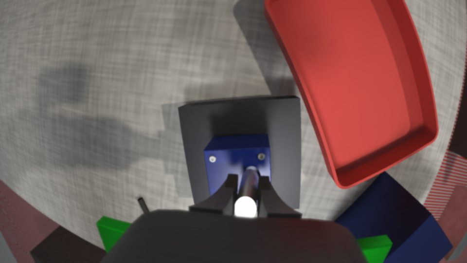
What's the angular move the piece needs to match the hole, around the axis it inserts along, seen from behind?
7 degrees counterclockwise
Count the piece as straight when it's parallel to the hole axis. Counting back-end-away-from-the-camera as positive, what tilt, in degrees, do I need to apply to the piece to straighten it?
-3 degrees
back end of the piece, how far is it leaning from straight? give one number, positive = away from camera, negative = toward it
+3°
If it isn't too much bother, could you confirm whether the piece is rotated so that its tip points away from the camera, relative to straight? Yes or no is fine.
No
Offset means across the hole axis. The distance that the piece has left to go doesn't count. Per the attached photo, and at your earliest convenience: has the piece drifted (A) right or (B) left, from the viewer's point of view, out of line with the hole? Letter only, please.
B
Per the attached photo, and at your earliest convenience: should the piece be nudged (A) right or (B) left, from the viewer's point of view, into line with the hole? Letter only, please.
A
